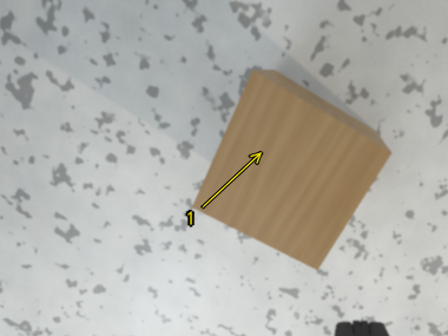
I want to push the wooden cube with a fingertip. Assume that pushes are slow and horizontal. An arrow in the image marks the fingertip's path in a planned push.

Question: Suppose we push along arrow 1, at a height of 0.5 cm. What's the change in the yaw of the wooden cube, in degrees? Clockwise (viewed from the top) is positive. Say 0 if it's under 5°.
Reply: 30
